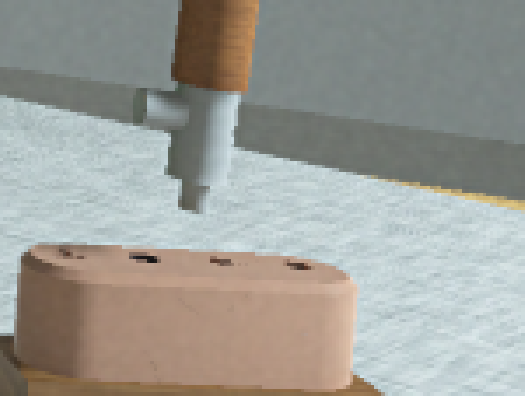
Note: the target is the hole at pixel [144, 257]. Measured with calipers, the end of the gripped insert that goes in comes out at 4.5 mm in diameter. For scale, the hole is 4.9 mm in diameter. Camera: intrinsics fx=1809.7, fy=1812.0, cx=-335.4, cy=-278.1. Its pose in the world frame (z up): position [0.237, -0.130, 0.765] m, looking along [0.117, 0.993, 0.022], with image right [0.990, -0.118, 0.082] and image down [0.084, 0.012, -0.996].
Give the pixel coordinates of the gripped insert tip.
[192, 209]
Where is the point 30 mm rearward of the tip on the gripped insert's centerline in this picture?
[215, 31]
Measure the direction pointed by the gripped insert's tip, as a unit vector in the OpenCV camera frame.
[-0.14, 0.99, -0.01]
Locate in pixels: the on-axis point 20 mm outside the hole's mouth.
[153, 138]
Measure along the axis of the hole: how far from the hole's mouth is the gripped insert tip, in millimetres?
8.9 mm
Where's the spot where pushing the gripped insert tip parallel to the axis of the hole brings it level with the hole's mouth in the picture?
[188, 263]
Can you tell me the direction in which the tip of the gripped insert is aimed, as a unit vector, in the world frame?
[-0.05, 0.02, -1.00]
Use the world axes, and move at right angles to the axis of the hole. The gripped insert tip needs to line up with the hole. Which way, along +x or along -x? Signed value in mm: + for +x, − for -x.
-6.8
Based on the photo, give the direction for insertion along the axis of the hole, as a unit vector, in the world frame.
[0.00, 0.00, -1.00]
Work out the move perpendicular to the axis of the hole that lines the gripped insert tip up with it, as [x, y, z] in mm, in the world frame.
[-6.8, 2.1, 0.0]
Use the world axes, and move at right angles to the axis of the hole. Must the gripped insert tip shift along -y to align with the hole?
No
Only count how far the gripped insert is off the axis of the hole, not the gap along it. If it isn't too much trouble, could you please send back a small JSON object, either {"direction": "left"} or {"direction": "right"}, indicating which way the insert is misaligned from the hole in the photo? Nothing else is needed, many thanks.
{"direction": "right"}
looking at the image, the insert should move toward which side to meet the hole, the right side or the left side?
the left side
